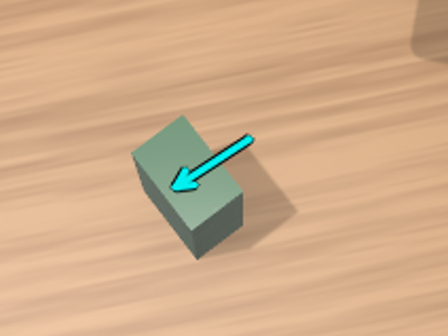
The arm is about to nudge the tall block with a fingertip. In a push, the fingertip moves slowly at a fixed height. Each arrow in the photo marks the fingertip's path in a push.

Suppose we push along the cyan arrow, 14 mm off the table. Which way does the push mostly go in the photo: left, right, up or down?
left

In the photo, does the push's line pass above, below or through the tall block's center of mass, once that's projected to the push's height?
Above it

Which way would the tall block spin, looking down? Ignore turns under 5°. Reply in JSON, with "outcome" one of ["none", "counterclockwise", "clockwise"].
{"outcome": "counterclockwise"}
